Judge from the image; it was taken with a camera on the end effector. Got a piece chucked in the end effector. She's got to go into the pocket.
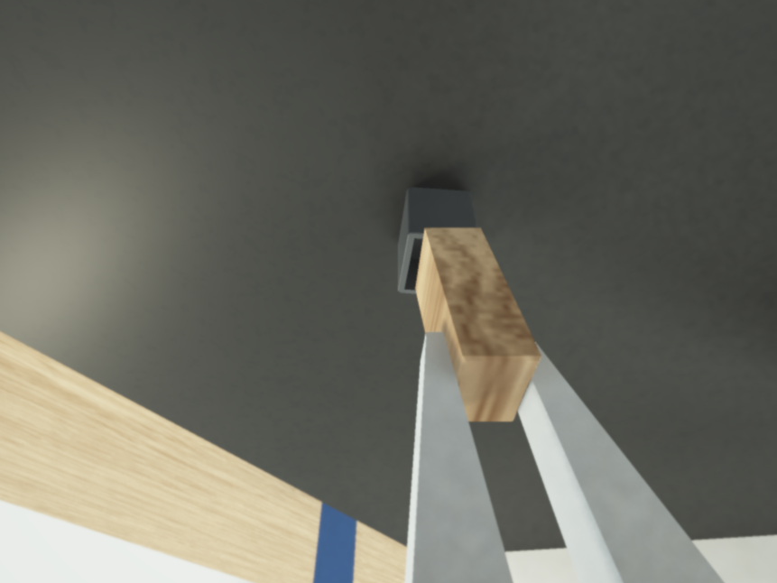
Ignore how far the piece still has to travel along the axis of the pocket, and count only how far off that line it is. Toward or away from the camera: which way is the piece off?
Toward the camera
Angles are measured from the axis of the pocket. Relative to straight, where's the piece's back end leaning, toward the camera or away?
It's leaning toward the camera.
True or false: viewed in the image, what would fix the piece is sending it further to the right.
False
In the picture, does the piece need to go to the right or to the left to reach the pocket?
It needs to go to the left.
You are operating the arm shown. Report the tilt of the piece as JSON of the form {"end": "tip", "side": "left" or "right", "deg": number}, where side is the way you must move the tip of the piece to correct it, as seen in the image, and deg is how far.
{"end": "tip", "side": "right", "deg": 7}
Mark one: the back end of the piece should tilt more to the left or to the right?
left
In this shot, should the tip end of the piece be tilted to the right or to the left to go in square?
It should be tilted to the right.
